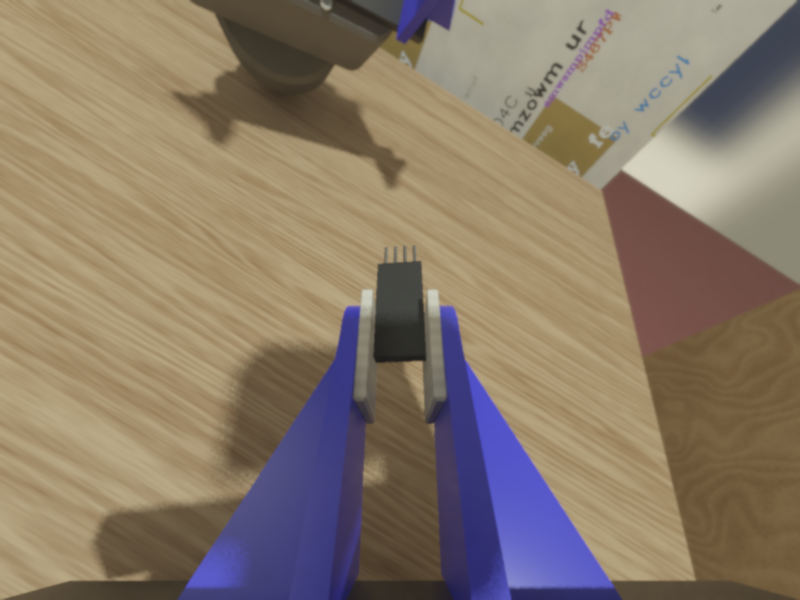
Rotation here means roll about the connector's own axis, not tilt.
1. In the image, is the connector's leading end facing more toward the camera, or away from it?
Away

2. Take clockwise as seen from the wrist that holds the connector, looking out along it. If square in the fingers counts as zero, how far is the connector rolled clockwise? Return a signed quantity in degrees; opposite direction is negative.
-5.8
